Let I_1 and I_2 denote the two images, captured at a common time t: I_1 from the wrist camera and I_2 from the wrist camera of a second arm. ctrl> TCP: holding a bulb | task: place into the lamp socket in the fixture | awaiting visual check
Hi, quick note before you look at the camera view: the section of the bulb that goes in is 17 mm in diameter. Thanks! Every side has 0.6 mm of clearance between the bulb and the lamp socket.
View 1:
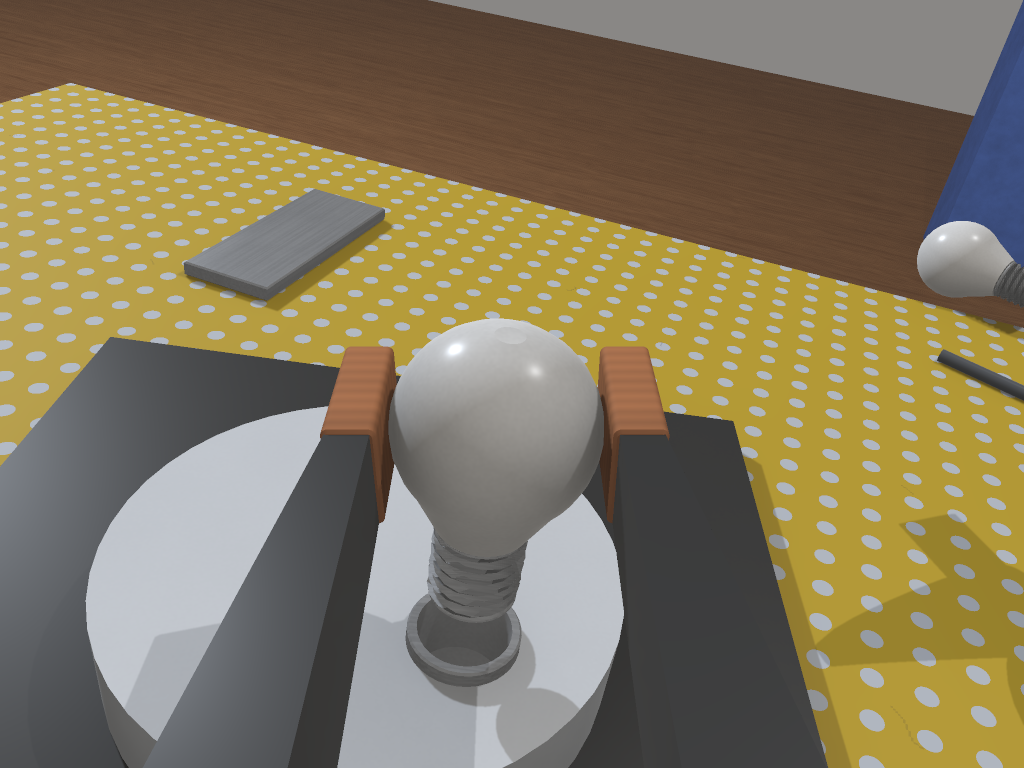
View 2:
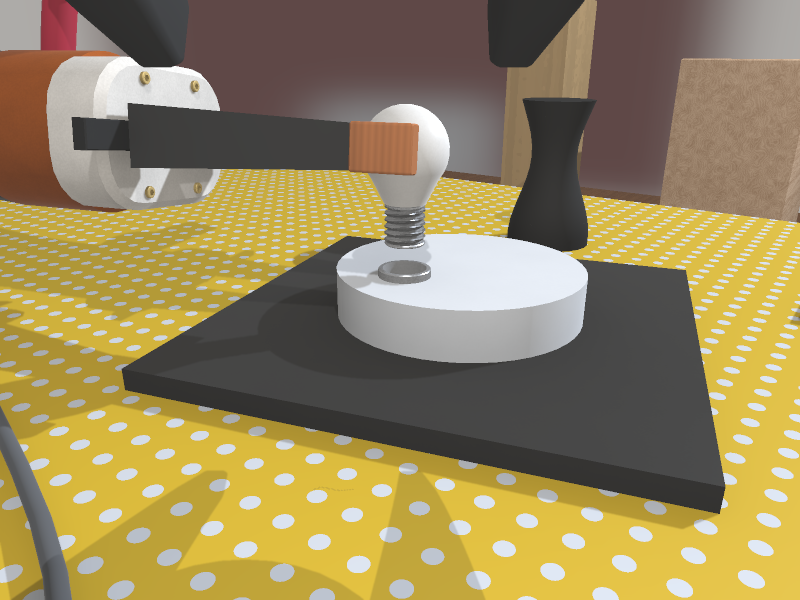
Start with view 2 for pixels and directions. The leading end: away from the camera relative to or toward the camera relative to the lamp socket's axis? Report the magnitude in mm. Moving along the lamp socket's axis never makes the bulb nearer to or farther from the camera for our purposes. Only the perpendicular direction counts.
0.3 mm toward
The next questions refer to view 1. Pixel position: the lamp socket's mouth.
(464, 626)
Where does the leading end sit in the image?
(472, 589)
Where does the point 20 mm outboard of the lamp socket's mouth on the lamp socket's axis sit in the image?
(475, 551)
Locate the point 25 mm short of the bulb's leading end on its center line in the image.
(487, 486)
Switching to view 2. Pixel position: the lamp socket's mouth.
(404, 267)
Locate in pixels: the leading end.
(404, 243)
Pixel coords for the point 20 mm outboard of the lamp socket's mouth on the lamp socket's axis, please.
(405, 220)
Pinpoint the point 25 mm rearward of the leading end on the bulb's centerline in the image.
(405, 182)
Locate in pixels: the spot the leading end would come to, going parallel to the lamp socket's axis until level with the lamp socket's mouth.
(404, 267)
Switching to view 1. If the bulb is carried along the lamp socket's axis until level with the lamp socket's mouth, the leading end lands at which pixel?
(466, 626)
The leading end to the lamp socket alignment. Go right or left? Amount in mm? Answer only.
0.3 mm left
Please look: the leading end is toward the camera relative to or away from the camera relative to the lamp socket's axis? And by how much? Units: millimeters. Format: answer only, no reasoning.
0.1 mm away
